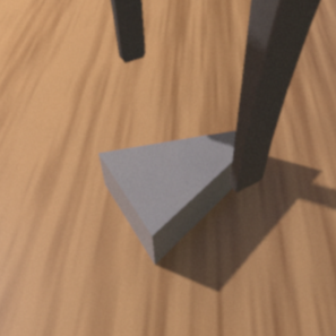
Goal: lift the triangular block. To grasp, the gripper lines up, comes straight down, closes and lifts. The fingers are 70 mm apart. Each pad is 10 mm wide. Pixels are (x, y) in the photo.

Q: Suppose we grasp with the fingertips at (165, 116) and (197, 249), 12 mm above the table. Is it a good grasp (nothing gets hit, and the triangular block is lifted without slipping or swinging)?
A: Yes.
